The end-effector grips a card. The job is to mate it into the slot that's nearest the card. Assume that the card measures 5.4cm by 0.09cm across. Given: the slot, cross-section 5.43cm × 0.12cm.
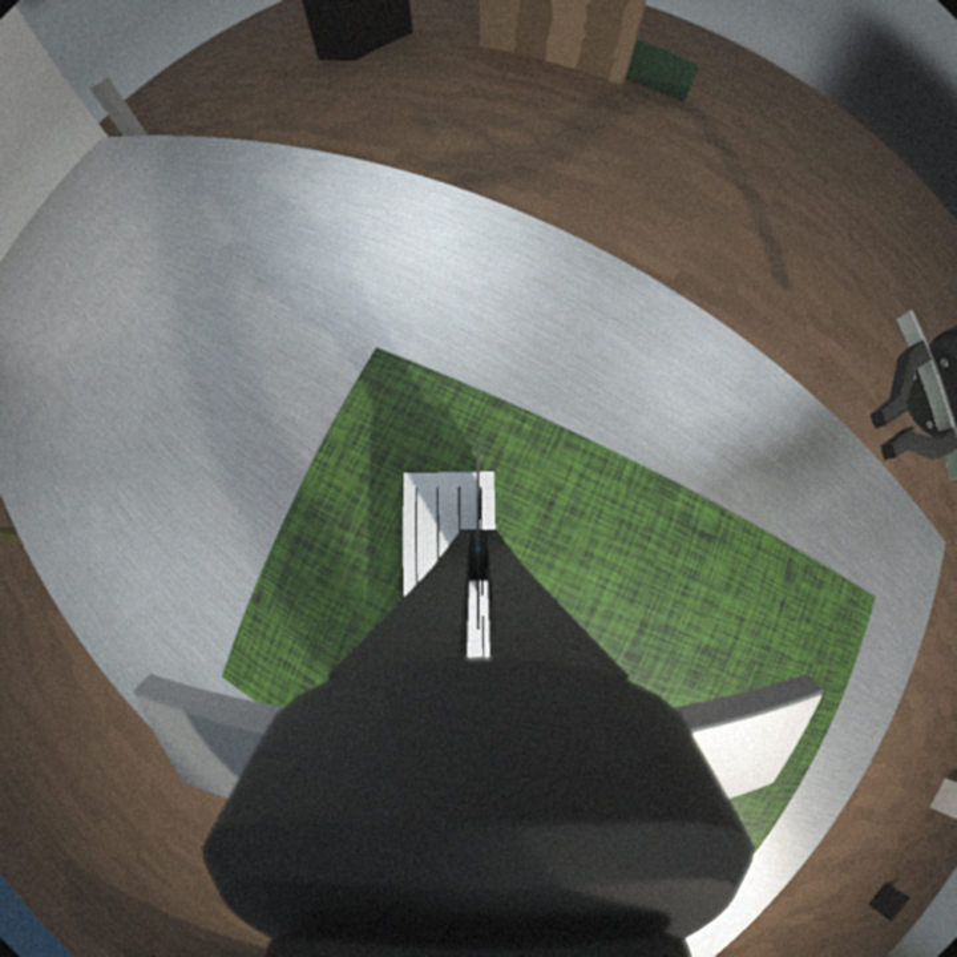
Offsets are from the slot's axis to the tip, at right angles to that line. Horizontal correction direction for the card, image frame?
right

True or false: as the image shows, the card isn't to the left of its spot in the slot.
False
